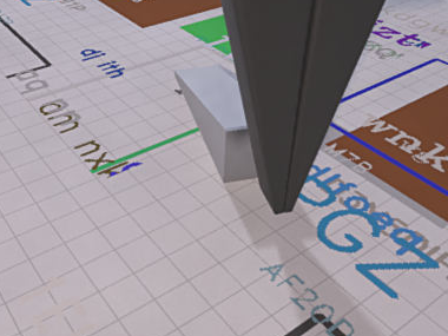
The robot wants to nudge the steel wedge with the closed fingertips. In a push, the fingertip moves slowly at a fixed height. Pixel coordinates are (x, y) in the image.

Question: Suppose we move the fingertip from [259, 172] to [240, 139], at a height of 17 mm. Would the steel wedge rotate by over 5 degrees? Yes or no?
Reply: No
